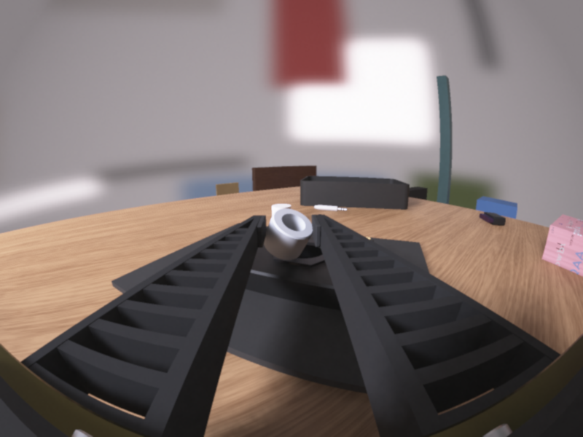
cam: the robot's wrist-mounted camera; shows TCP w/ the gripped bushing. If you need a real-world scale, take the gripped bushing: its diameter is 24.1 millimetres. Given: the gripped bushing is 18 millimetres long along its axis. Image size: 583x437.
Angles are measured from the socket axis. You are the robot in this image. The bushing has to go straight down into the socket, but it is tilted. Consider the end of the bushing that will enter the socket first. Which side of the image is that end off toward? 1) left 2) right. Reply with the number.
1
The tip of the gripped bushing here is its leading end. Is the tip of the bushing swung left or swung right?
It's swung left.
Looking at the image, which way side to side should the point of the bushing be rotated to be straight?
Right
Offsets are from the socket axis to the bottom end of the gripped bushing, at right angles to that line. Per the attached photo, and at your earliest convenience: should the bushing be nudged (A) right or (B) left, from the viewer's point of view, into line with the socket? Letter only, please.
A
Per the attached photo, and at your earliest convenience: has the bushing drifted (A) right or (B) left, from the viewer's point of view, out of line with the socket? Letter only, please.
B
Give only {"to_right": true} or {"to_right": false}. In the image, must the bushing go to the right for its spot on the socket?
{"to_right": true}
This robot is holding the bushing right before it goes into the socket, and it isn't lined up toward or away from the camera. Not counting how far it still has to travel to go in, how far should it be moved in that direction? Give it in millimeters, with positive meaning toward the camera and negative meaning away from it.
-7 mm
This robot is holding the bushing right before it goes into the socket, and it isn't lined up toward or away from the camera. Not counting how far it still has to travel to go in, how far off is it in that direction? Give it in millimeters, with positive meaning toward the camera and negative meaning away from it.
+7 mm
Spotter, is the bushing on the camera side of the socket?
Yes
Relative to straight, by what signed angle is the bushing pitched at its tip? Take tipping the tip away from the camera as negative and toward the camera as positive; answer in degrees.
-24.1°
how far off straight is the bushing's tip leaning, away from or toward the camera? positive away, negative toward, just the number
+24.1°
